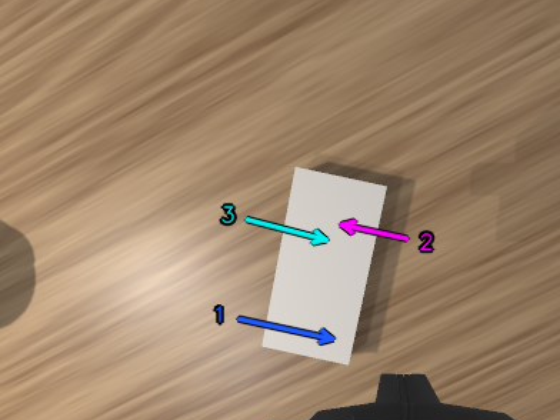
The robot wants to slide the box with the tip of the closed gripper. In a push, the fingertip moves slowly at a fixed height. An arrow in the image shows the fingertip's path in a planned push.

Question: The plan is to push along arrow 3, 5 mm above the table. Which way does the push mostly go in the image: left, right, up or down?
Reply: right

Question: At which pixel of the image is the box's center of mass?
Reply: (325, 266)

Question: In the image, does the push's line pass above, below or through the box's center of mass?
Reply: Above it

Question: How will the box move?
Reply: It slides, and turns clockwise by about 25° (seen from above).
